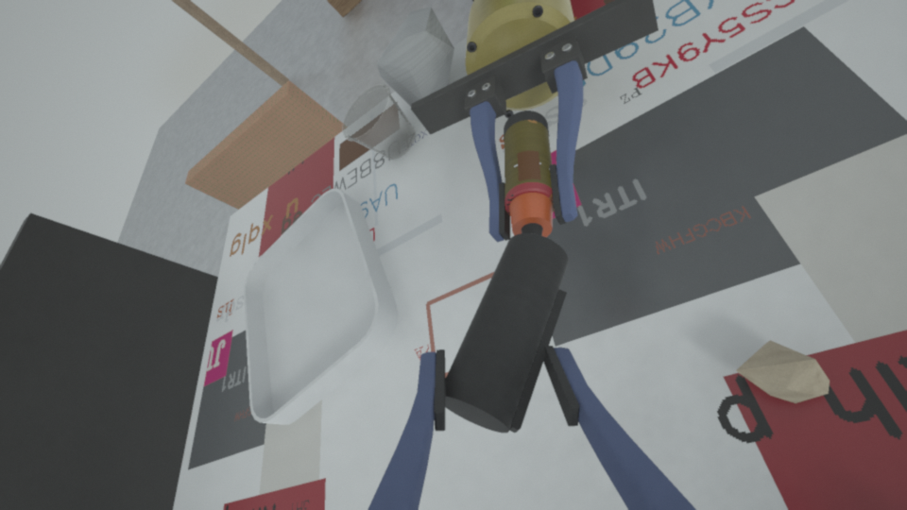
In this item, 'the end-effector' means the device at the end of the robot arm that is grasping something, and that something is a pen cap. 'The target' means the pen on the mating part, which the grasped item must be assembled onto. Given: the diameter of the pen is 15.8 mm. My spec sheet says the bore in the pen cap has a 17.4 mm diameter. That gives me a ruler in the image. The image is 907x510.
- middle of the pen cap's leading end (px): [537, 253]
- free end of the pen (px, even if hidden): [533, 245]
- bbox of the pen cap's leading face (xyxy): [507, 232, 568, 272]
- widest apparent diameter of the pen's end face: 14 px
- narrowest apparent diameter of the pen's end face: 8 px
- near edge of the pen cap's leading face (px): [536, 233]
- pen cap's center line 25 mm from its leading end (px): [511, 316]
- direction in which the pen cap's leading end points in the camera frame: [0.41, -0.77, 0.49]
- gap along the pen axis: 7.2 mm
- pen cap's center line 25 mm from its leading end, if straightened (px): [542, 322]
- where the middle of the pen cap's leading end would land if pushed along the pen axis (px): [536, 236]

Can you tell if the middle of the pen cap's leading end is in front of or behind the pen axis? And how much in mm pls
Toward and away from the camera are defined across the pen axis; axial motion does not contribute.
5.4 mm in front

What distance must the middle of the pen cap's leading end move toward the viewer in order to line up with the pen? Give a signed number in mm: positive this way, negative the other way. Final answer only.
-5.4

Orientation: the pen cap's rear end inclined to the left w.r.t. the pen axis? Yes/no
yes
